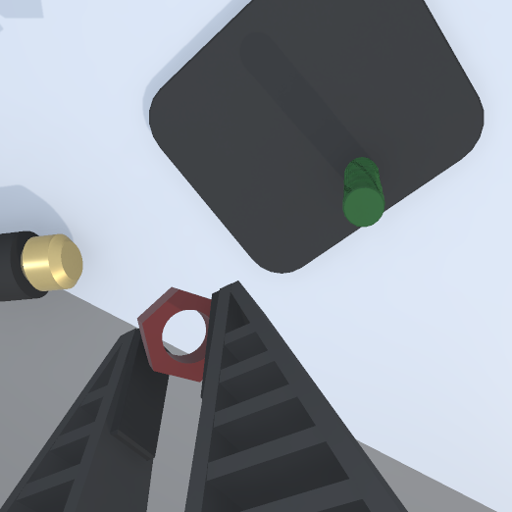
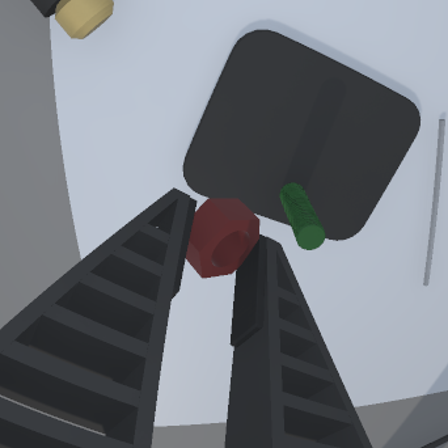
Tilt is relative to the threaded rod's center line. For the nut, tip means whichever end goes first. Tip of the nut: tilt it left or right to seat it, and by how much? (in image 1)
Right by 21°
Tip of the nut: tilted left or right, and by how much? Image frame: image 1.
Left by 21°
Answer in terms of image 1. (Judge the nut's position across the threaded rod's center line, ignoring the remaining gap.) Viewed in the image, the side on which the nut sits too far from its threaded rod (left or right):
Left
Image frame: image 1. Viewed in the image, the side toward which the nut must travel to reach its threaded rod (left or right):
Right
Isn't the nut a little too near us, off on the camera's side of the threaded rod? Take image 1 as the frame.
No
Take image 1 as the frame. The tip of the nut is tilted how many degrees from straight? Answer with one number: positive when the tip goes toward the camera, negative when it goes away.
-29°
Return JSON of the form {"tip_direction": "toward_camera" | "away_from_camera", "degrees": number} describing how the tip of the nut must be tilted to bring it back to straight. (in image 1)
{"tip_direction": "toward_camera", "degrees": 29}
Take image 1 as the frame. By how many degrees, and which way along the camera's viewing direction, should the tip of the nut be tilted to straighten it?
29° toward the camera
